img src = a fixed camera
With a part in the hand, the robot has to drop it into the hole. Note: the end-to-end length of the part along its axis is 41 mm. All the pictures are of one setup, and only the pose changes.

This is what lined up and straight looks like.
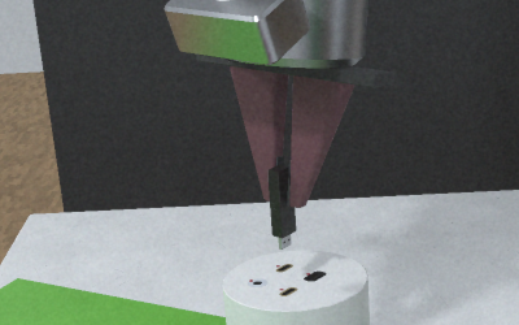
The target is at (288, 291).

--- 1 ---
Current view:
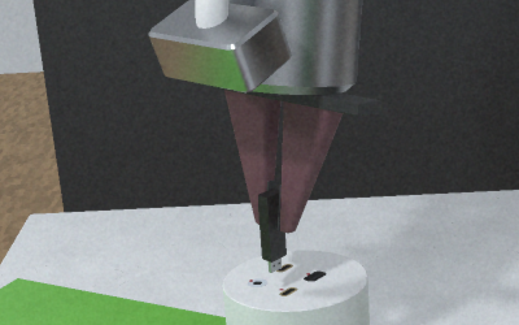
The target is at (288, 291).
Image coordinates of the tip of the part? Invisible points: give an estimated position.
(275, 269)

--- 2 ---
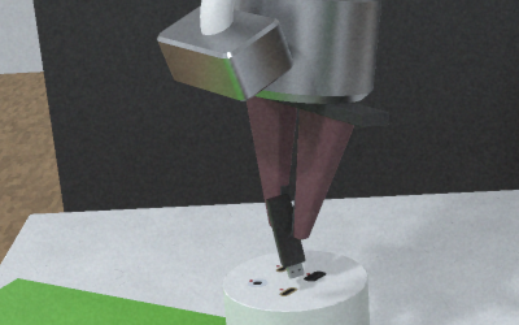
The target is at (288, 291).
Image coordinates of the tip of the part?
(296, 276)

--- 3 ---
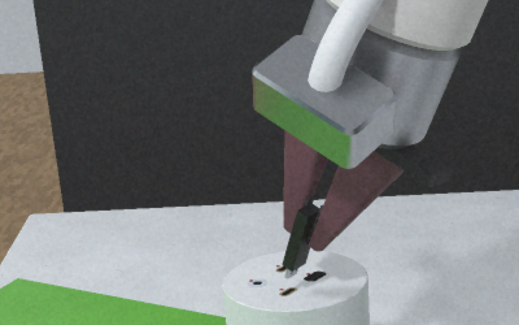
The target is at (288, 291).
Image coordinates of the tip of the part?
(290, 275)

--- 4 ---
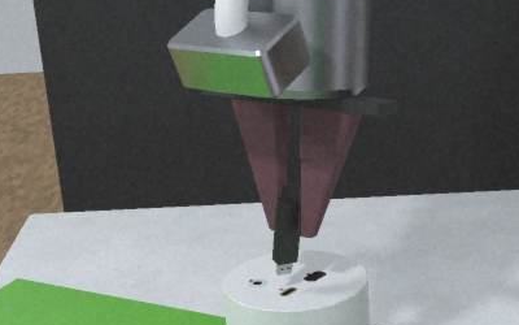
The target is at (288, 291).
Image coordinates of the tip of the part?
(283, 273)

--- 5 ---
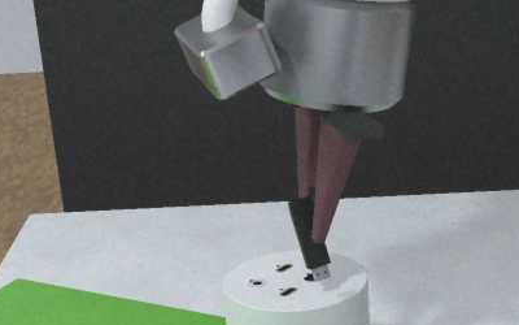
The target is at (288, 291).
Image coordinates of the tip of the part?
(322, 279)
